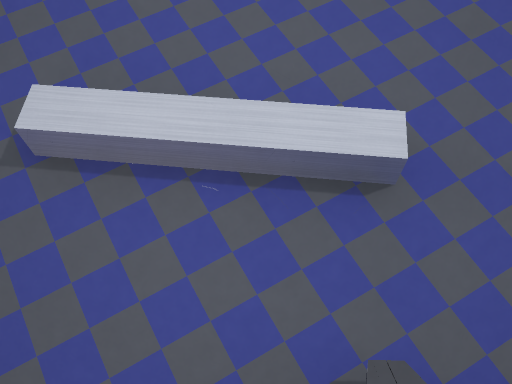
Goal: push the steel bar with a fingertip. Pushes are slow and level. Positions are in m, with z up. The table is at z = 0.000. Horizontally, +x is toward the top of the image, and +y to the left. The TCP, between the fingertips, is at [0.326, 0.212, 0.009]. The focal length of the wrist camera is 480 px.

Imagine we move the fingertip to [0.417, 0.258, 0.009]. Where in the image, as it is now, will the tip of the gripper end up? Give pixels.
[216, 88]

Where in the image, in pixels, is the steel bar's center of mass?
[212, 134]

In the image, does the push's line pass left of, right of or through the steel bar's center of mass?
Right of it

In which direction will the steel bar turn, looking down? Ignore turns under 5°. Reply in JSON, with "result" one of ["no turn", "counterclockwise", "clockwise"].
{"result": "counterclockwise"}
